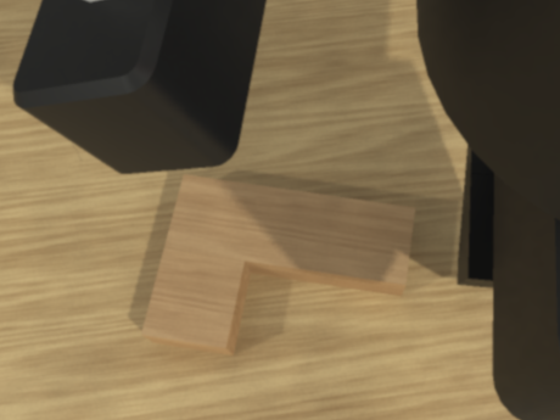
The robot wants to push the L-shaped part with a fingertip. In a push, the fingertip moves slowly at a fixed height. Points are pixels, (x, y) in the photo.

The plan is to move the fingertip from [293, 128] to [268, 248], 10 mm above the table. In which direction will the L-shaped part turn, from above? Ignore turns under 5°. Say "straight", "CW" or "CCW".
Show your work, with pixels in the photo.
In the photo, it goes mostly down.
The center of mass is at [268, 252].
The push's line passes through the center of mass.
Pushing down, through the center of mass, slides it with almost no turn.
Answer: straight
